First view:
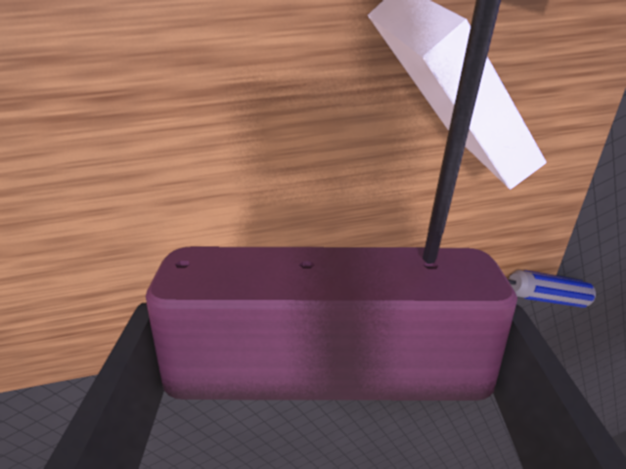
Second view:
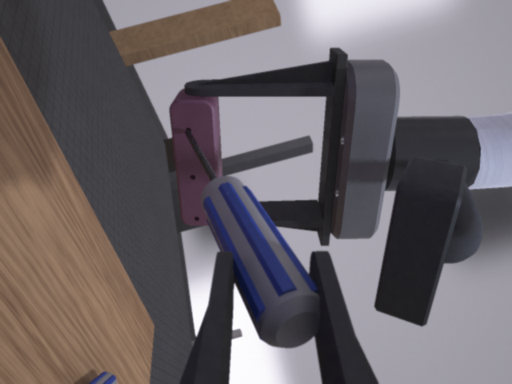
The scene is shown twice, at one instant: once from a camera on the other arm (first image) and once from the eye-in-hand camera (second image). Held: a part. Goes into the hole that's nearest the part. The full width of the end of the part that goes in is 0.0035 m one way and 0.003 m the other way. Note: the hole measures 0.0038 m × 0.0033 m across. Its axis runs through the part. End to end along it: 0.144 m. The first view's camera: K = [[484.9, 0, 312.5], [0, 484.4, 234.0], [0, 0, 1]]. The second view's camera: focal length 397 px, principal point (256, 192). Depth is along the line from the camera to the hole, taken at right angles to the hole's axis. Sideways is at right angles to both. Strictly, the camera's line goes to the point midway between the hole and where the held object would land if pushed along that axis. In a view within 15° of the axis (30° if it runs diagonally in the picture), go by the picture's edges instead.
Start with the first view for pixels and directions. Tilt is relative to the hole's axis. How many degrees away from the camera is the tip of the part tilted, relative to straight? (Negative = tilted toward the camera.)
20°
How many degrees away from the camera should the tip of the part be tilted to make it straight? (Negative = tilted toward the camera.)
-20°
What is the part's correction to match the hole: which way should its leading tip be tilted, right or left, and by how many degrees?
Right, 3 degrees
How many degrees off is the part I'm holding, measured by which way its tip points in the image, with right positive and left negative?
-3°
